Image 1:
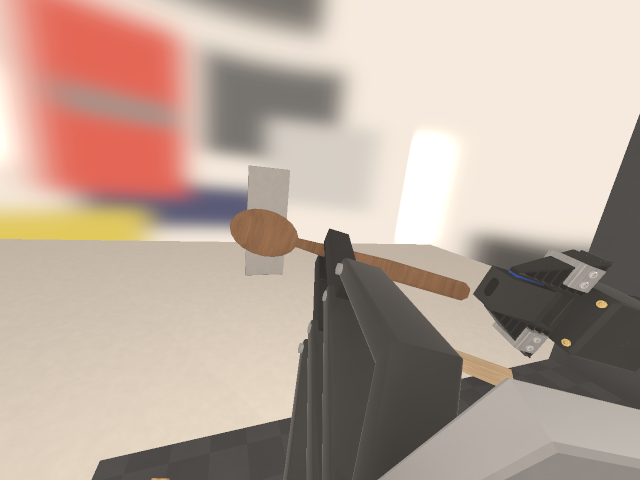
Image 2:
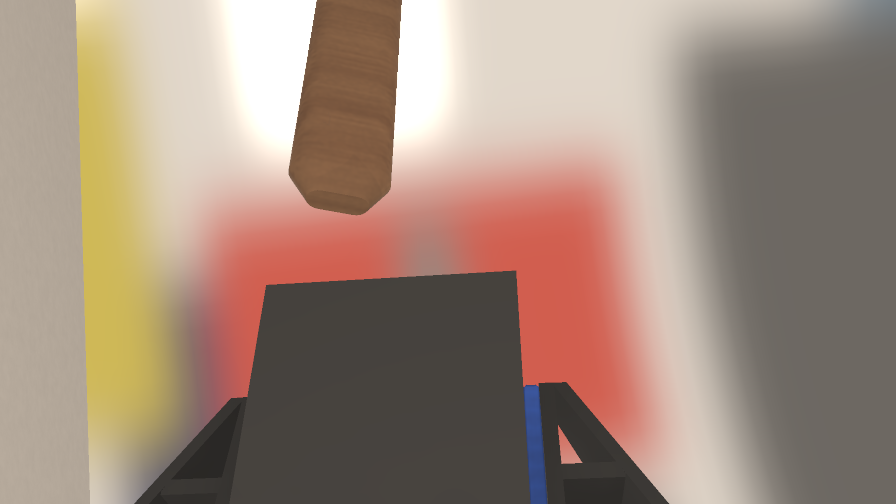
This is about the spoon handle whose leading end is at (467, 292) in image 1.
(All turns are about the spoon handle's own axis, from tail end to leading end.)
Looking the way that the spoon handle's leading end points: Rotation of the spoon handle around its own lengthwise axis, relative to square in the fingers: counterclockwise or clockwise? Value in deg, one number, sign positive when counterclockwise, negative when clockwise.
29
